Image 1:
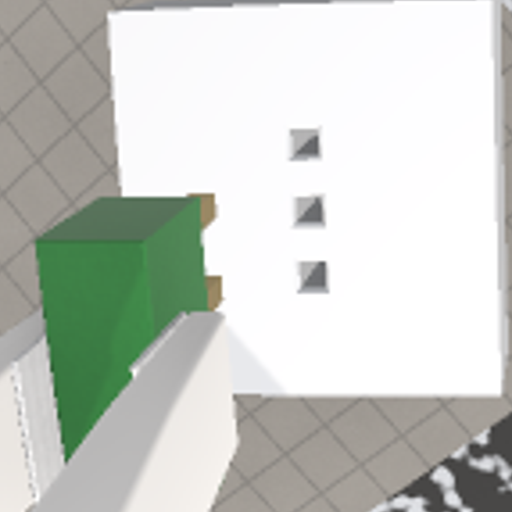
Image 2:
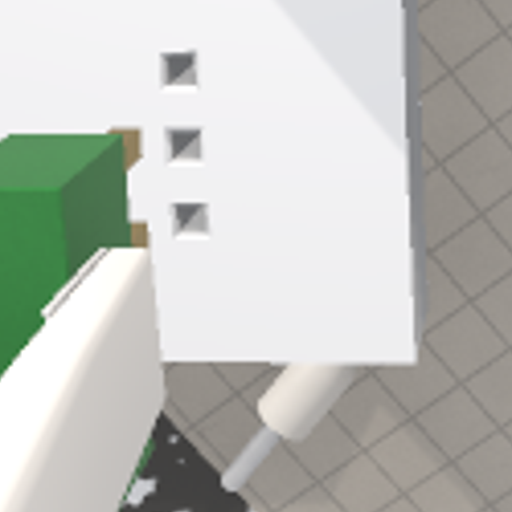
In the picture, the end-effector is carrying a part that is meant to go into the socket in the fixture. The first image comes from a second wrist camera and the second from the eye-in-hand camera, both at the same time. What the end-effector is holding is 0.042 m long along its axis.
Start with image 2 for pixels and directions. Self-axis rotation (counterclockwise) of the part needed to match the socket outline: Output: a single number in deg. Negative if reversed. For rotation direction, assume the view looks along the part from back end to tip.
0
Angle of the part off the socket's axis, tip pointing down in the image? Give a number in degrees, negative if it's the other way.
0
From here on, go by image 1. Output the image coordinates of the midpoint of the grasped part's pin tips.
(210, 288)
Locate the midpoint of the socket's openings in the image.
(307, 210)
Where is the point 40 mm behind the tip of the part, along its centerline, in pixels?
(112, 396)
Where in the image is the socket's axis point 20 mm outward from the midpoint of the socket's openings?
(281, 240)
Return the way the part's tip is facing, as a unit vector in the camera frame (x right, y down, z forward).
[0.00, -0.25, 0.97]
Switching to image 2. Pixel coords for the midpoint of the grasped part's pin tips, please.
(135, 235)
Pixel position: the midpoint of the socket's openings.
(184, 147)
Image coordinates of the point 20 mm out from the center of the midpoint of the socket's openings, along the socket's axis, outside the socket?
(149, 183)
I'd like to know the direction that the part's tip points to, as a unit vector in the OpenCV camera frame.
[0.00, -0.25, 0.97]
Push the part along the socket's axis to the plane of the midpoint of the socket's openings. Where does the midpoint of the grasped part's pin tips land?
(215, 146)
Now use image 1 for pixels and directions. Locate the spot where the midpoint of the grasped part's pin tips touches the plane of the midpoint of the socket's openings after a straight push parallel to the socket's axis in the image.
(280, 211)
